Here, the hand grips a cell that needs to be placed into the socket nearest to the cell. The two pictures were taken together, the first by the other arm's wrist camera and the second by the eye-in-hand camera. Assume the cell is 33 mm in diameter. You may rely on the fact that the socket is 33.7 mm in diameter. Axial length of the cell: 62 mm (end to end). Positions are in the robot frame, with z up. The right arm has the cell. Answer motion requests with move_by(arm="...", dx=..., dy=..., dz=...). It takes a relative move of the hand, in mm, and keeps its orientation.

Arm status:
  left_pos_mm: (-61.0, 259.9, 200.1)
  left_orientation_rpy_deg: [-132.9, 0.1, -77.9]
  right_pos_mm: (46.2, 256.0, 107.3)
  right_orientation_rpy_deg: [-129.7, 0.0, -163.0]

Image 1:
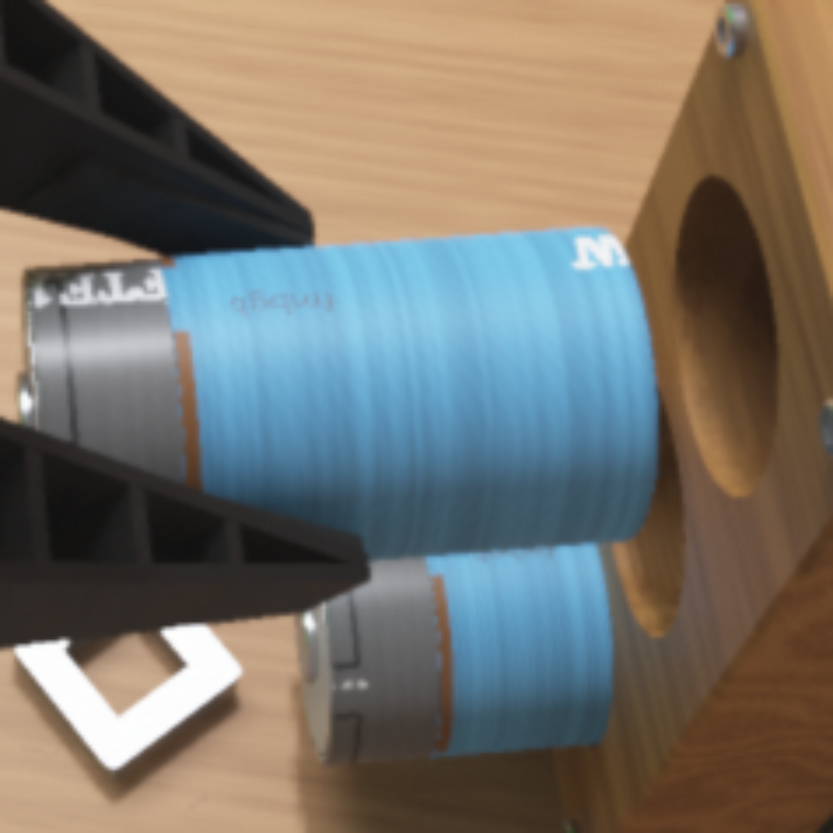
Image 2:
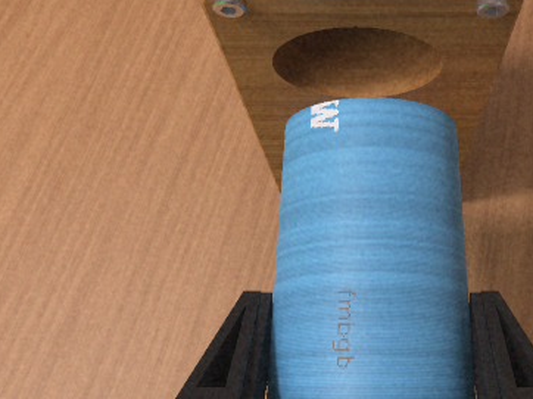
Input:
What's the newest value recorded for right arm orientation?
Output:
[-129.7, 0.0, -163.0]
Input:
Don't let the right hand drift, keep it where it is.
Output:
move_by(arm="right", dx=0.0, dy=0.0, dz=0.0)
